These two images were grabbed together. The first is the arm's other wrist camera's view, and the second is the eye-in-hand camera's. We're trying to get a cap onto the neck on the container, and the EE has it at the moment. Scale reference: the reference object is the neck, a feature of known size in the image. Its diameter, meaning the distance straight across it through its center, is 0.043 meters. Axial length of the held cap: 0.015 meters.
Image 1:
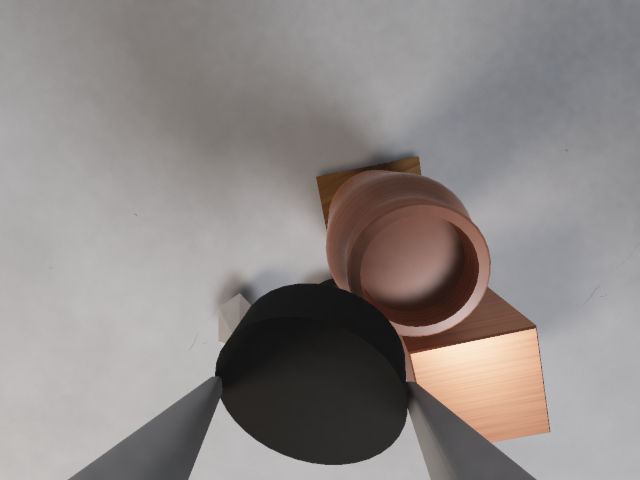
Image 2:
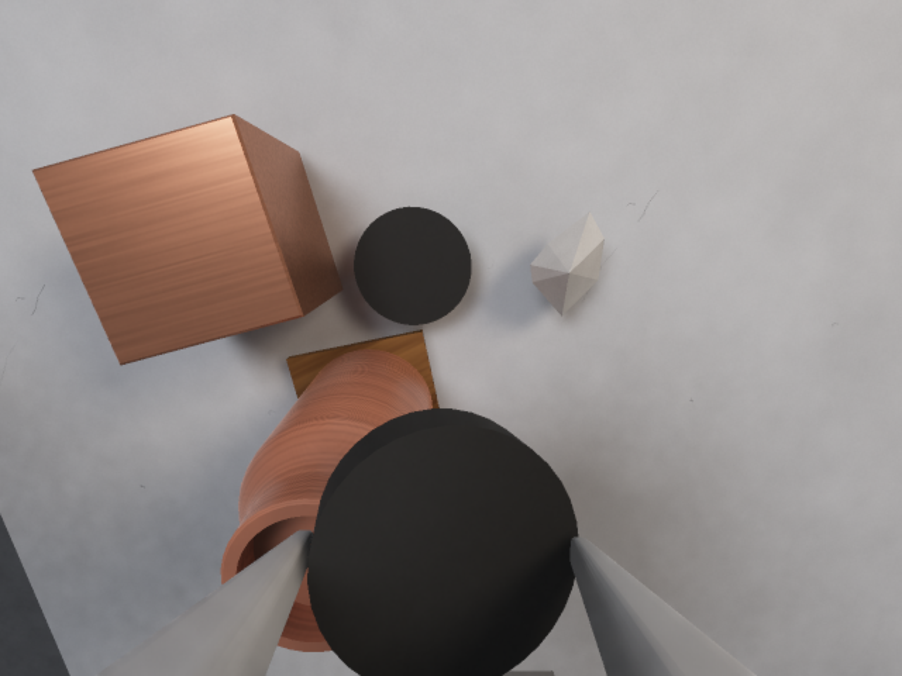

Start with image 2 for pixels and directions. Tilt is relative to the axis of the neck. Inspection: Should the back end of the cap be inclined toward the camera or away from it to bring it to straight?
The back end should be inclined 11.8° away from the camera.

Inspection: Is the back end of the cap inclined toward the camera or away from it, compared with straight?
The back end is inclined 11.8° toward the camera.

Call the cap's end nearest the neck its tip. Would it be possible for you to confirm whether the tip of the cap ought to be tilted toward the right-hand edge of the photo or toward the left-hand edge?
It ought to be tilted toward the right-hand edge.

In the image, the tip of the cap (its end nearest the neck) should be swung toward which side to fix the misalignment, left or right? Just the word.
right

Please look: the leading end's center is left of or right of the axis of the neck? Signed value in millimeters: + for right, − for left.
+24.8

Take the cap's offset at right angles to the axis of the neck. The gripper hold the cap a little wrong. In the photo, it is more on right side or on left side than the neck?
Right side

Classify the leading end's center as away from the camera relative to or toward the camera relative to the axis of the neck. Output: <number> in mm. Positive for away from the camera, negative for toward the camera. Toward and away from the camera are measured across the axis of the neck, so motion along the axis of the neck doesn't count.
-27.5
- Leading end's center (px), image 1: [318, 355]
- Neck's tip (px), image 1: [418, 273]
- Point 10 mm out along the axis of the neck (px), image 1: [428, 285]
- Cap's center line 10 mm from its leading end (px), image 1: [310, 383]
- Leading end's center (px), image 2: [436, 524]
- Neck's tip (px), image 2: [311, 581]
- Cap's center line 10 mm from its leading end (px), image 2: [445, 547]
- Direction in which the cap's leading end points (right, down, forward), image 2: [-0.20, -0.05, 0.98]
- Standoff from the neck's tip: 10.4 mm
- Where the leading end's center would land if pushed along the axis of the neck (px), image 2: [436, 495]
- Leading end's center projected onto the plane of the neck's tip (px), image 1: [320, 337]
